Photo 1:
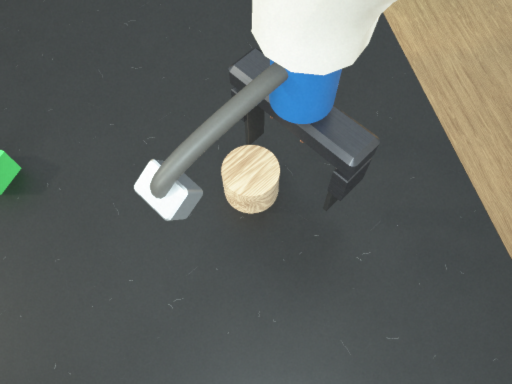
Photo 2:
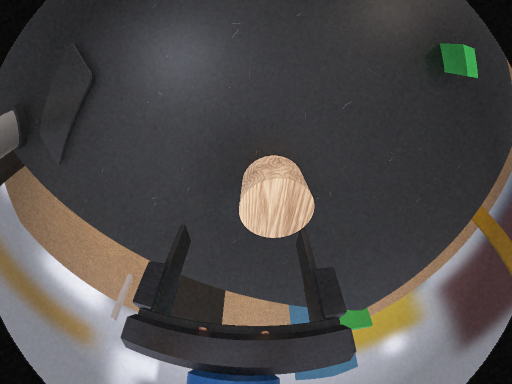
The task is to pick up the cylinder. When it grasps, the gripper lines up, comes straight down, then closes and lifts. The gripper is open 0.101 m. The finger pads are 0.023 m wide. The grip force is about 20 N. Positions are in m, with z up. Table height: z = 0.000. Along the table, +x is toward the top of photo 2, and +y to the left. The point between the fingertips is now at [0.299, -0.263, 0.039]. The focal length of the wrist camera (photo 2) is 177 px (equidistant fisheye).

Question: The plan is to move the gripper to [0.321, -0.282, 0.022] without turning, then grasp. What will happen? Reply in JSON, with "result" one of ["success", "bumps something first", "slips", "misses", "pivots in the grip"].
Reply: {"result": "success"}
